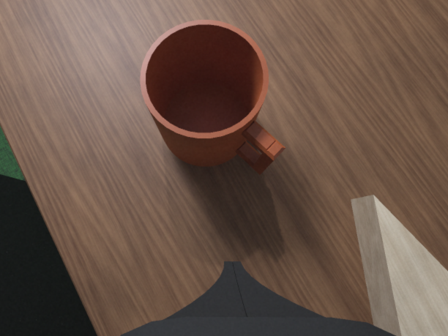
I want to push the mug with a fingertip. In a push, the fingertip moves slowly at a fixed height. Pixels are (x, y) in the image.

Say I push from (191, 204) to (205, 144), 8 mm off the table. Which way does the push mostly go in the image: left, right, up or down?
up

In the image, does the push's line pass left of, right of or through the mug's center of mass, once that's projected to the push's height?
Through it

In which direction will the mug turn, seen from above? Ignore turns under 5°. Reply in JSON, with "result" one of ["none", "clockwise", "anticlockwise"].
{"result": "none"}
